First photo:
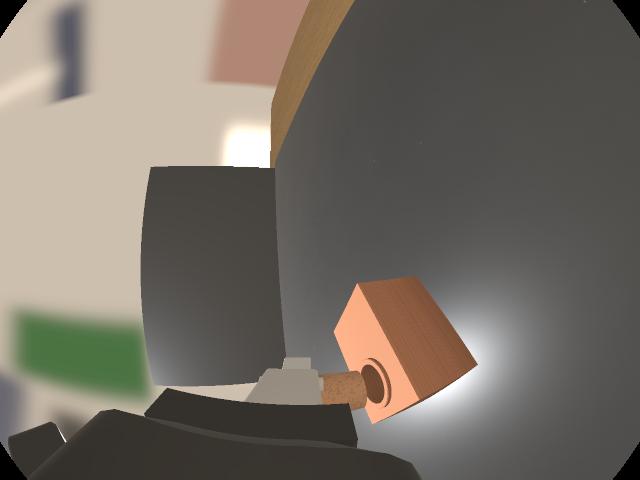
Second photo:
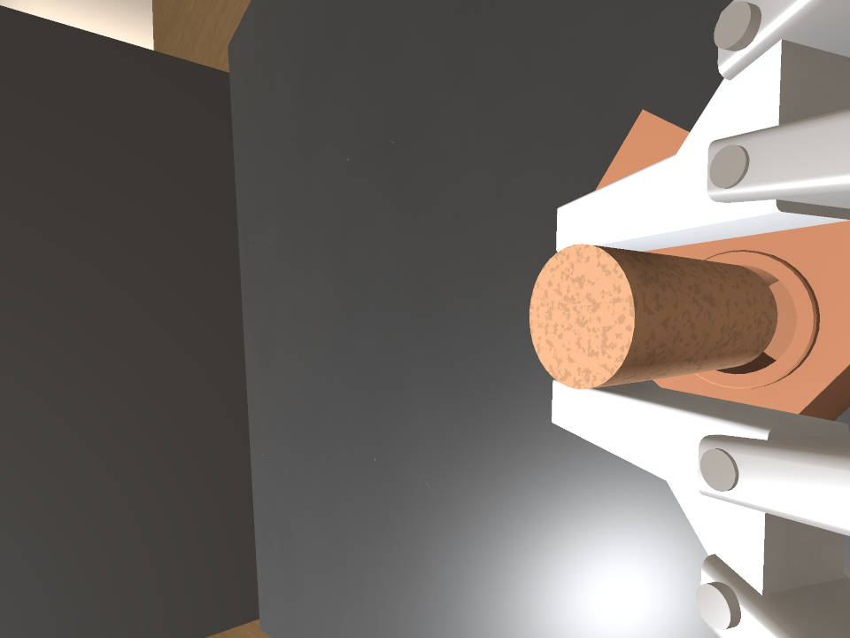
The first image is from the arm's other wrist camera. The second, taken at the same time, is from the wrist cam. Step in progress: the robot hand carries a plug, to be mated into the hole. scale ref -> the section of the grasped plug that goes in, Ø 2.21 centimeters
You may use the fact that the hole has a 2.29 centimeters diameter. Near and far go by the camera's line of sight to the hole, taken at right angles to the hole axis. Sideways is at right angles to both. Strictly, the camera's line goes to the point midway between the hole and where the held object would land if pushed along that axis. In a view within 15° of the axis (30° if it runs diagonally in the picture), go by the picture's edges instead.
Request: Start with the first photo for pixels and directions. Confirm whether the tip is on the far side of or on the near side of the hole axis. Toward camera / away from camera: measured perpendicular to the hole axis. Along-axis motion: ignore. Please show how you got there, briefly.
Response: The first photo: tip at (359, 389), hole at (371, 384)
The second photo: tip at (723, 315), hole at (732, 319)
Let g be the gap along the axis, d the offset away from the first photo's camera, and s the offset downward in the first photo
s ≈ 0.5 mm
In the first photo it looks 6.6 mm out along the axis: 0.88 g + 0.48 d = 6.6
In the second photo it looks -0.7 mm across the axis (down is positive): 0.67 d + 0.74 s = -0.7
Solving: g = 8.4 mm, d = -1.6 mm
=> Near side
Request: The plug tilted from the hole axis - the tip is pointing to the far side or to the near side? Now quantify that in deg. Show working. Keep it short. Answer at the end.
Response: Tip at (359, 389)
10 mm back along its center line: (340, 392)
If it were straight, that would be at (341, 394)
The difference has a component of 1.0 px to the far side
At about 0.74 px/mm, that's 1.0 / 0.74 = 1.4 mm
Its back end leans asin(1.4 / 10) = 8° that way, so its tip points to the near side
=> Near side, 8°
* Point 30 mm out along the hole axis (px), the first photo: (317, 399)
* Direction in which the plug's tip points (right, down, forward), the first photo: [0.98, -0.03, 0.20]
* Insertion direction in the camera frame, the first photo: [0.93, -0.01, 0.37]
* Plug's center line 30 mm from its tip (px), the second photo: (614, 316)
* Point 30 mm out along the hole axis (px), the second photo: (658, 317)
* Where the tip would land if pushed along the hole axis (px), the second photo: (740, 316)
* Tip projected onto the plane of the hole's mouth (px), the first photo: (373, 384)
